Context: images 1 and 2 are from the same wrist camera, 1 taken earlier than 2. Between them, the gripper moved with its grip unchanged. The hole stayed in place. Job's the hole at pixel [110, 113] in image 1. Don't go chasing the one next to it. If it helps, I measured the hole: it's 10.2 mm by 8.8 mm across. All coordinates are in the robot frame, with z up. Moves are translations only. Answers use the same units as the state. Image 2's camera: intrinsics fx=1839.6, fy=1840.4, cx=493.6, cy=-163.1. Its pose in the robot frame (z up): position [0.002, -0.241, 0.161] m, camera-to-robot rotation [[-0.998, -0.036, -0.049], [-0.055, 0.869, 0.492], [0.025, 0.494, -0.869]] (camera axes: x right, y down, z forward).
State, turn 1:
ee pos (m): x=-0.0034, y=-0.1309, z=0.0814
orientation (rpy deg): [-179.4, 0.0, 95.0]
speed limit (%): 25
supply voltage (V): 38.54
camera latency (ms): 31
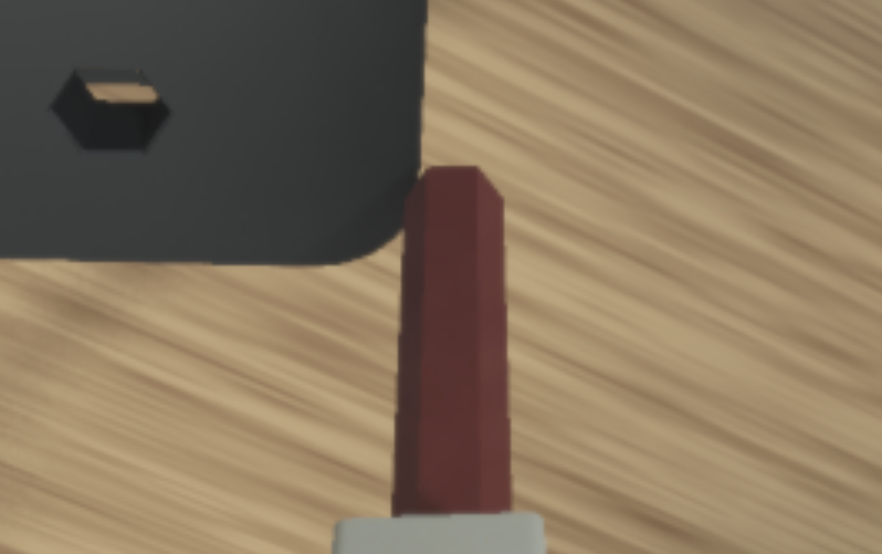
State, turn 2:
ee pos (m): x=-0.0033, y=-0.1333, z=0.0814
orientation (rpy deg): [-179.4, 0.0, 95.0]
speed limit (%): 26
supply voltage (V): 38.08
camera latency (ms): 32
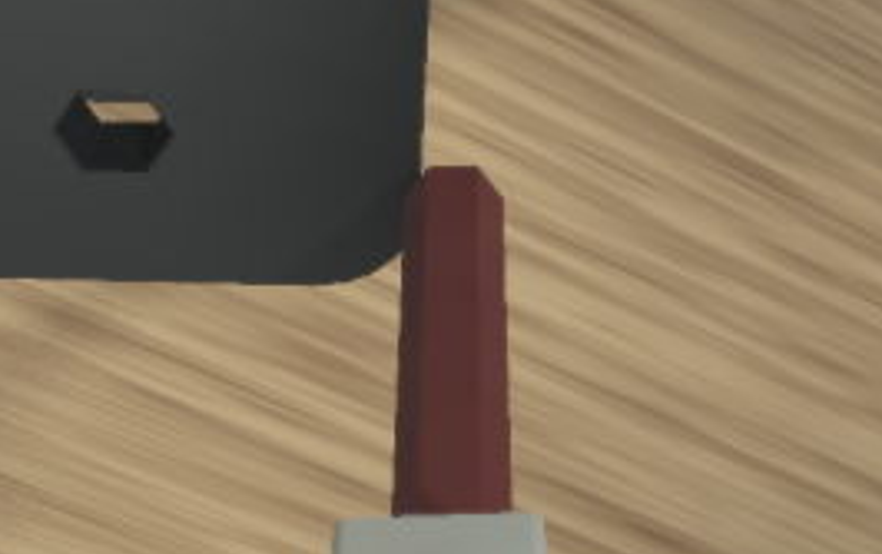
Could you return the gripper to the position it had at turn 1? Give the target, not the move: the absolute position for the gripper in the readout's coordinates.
x=-0.0034, y=-0.1309, z=0.0814
